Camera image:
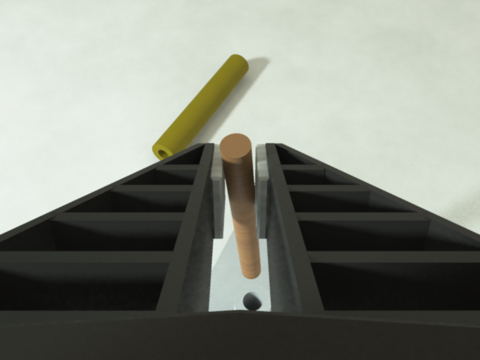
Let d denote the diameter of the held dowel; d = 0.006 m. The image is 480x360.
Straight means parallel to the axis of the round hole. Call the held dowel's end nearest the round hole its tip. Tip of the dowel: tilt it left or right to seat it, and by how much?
Left by 3.8°

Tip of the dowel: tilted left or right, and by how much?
Right by 3.8°

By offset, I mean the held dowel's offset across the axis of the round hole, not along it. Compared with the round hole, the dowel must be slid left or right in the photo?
Right

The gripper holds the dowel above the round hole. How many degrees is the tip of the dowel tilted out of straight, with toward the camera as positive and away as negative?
-3.9°
